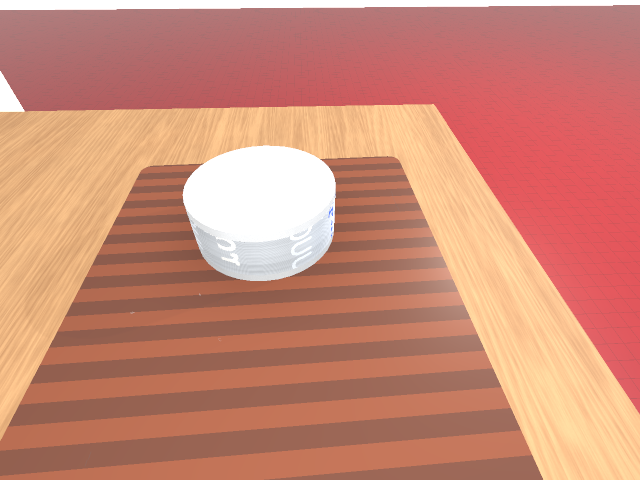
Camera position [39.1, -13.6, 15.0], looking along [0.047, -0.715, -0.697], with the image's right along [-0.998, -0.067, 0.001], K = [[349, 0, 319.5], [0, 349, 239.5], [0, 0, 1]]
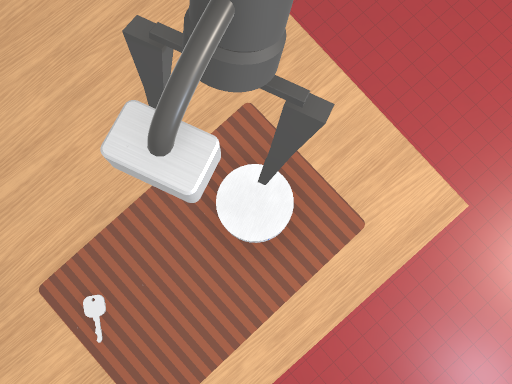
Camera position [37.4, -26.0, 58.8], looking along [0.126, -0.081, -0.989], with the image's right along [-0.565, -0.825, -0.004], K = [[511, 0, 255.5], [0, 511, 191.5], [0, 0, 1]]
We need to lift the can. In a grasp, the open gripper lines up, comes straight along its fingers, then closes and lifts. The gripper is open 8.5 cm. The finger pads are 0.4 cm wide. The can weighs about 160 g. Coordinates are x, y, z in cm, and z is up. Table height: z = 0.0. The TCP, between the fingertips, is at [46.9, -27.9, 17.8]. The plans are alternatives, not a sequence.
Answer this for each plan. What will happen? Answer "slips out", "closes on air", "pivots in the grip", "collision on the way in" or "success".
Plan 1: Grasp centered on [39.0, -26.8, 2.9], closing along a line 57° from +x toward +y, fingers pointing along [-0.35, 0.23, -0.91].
closes on air
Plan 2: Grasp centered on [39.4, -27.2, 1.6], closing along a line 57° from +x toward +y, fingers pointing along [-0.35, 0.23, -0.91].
slips out
